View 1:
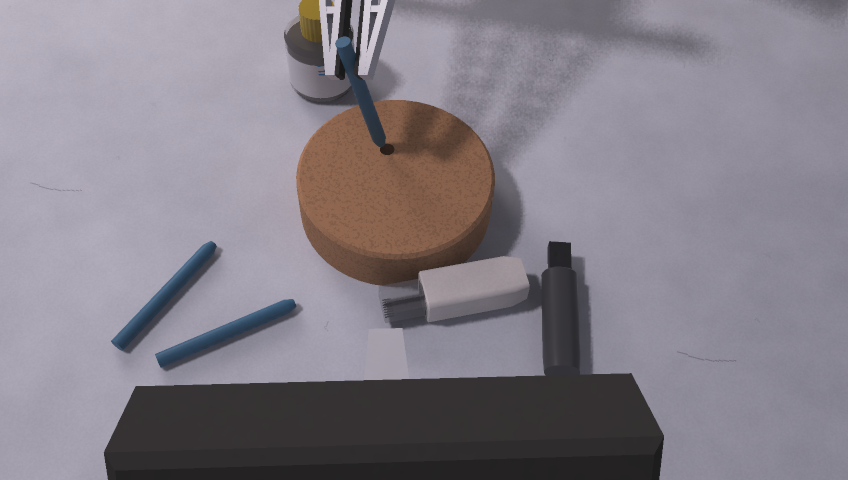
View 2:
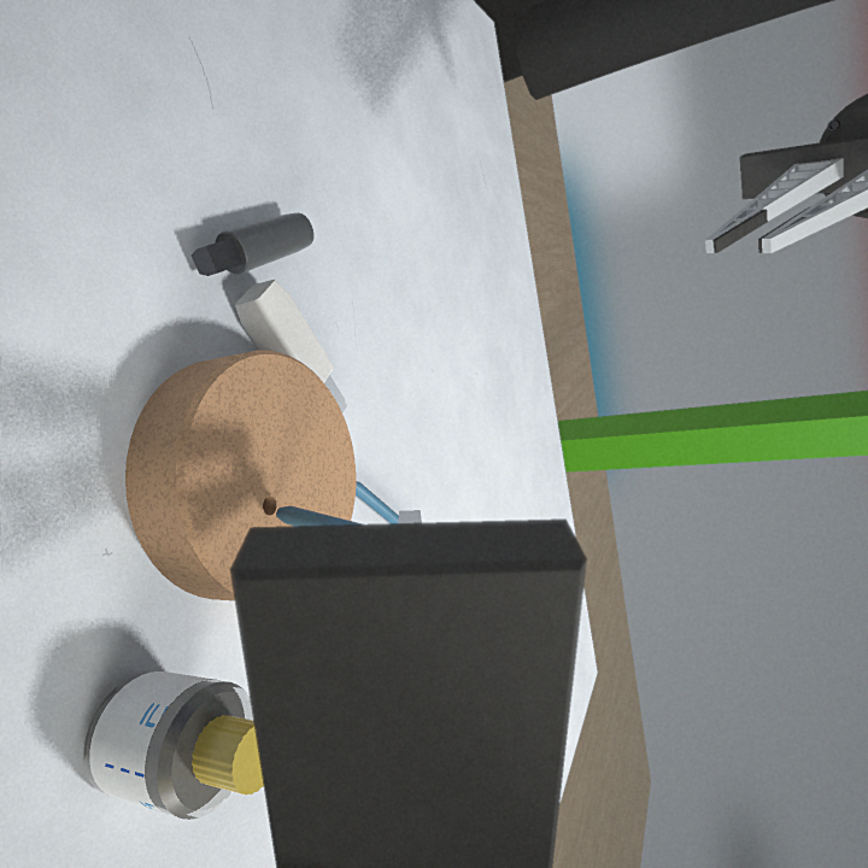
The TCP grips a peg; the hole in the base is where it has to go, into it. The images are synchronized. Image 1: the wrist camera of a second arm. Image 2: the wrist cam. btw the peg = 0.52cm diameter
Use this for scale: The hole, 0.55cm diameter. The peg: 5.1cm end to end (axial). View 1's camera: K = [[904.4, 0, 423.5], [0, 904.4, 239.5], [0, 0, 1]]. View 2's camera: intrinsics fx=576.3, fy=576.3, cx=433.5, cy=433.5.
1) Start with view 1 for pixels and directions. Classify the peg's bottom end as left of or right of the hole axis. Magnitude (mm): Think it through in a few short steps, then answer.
Leading end at (381, 143), hole at (387, 149)
Gap along the axis ≈ 2.7 mm
Pushed straight in, it lands at (381, 148)
Its miss has a component of 5.9 px left
Scale that way ≈ 2.66 px/mm
Offset = 5.9 / 2.66 = 2.2 mm
Final answer: left, 2.2 mm
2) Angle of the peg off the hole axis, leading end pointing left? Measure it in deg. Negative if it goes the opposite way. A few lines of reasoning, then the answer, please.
Leading end at (381, 143)
50 mm back along its center line: (343, 43)
If it were straight, that would be at (379, 47)
The difference has a component of 36.7 px left
At about 3.05 px/mm, that's 36.7 / 3.05 = 12.0 mm
Its rear end leans asin(12.0 / 50) = 14° that way, so its leading end points right
Final answer: -14
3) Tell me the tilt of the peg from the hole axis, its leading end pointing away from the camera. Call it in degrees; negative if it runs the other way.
-4
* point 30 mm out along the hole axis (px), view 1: (386, 95)
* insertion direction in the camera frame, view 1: [-0.03, 0.54, 0.84]
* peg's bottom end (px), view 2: (279, 512)
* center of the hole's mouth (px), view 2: (269, 505)
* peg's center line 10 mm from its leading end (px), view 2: (308, 520)
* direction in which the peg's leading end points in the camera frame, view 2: [-0.91, -0.16, 0.39]
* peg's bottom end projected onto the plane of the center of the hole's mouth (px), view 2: (272, 512)
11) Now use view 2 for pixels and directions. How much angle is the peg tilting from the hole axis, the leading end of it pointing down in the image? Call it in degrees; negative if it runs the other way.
-13
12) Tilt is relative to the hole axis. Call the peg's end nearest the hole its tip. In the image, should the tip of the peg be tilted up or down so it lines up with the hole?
down
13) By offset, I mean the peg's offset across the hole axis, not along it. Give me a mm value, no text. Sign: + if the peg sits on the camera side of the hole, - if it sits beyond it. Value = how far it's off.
-1.0
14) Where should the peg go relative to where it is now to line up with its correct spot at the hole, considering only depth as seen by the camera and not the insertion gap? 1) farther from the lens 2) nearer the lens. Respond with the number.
2
